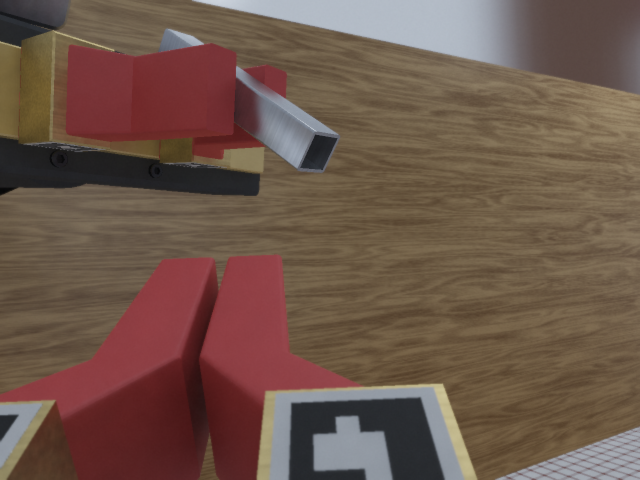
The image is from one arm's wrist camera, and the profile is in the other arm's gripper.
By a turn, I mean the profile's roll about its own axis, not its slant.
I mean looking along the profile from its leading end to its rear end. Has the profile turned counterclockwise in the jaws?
Yes
